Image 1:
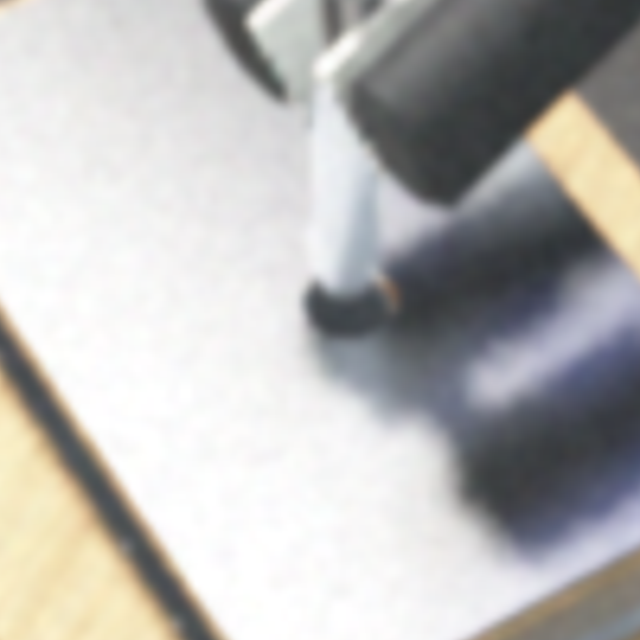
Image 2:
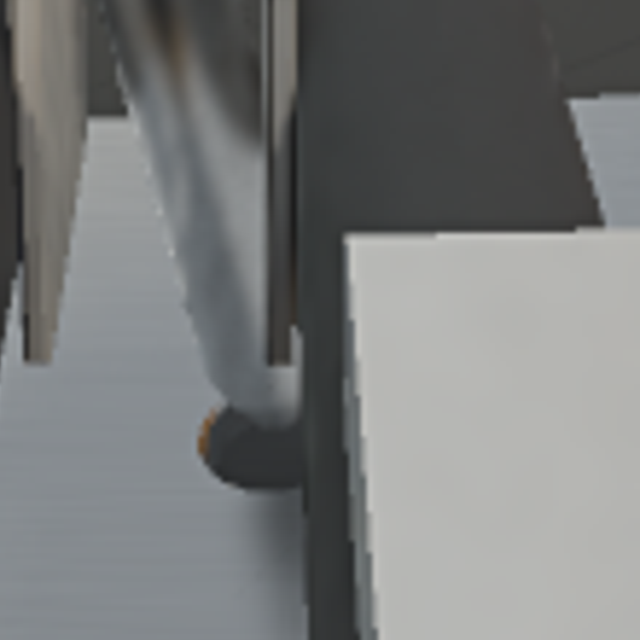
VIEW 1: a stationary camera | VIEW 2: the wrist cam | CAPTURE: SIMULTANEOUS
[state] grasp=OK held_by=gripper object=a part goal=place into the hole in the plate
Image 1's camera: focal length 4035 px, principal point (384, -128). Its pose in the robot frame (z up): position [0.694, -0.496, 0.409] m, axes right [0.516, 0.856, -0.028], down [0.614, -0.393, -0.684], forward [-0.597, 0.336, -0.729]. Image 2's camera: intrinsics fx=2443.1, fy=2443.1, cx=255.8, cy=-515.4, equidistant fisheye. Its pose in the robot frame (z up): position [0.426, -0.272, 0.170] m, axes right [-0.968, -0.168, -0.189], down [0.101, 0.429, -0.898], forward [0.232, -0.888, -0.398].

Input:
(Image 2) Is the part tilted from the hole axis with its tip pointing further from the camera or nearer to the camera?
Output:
Further
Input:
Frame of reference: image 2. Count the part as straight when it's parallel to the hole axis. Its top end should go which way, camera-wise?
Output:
Away from the camera.
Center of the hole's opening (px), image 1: (347, 302)
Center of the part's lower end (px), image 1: (345, 284)
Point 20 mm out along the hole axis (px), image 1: (341, 185)
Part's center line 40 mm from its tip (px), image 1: (352, 19)
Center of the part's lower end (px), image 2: (277, 401)
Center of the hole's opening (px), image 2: (279, 431)
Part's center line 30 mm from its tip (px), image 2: (181, 40)
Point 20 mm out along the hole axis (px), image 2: (213, 191)
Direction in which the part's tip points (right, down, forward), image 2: [0.17, 0.86, 0.47]
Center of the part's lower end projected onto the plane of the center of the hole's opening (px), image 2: (285, 432)
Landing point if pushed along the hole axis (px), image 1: (346, 300)
